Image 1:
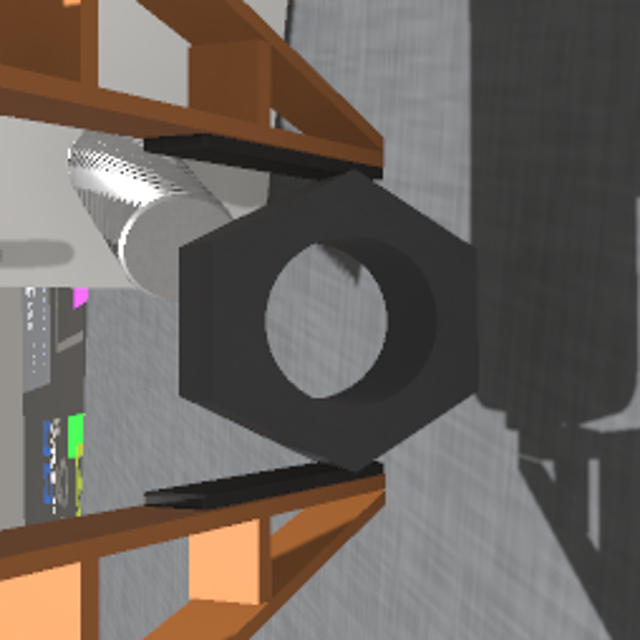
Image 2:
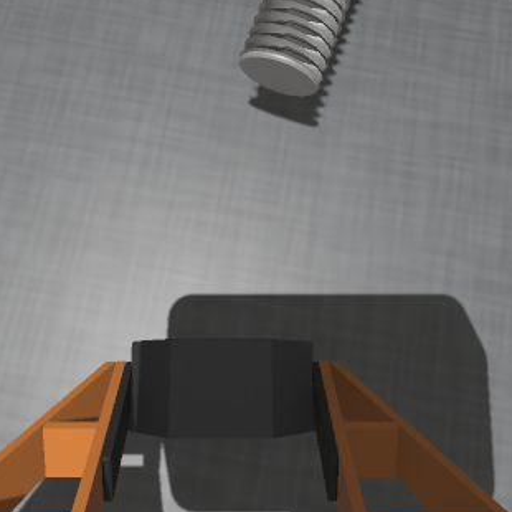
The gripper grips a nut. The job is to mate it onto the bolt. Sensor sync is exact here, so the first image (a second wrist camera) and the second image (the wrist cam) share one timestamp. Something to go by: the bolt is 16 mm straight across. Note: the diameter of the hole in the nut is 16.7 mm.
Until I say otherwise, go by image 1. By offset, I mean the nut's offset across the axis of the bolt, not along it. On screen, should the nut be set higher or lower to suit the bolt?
lower
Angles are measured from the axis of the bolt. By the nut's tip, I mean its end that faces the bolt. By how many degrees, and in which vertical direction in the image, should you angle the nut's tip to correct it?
19° up
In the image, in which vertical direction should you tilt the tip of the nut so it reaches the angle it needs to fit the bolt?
Up
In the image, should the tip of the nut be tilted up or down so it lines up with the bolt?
up
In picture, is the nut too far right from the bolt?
Yes
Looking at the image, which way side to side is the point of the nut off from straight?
Left
